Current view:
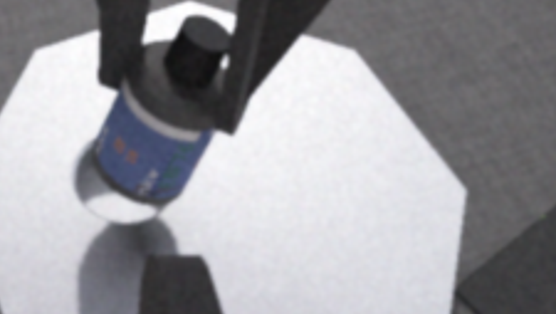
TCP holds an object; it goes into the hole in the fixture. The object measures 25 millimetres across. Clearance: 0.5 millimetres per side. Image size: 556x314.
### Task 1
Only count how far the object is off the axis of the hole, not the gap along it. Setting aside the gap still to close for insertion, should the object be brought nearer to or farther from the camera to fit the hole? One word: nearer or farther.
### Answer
farther

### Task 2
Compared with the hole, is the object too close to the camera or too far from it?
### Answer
Too close

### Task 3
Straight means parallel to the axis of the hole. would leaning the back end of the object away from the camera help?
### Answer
no

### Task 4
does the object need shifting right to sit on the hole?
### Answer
no

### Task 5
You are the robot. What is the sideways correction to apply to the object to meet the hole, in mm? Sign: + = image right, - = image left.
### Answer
-2.9 mm

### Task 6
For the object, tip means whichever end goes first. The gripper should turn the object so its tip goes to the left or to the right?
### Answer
So the tip goes to the right.

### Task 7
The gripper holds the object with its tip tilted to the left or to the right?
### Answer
The tip is tilted to the left.

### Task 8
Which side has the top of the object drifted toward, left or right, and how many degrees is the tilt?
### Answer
Right, 17°
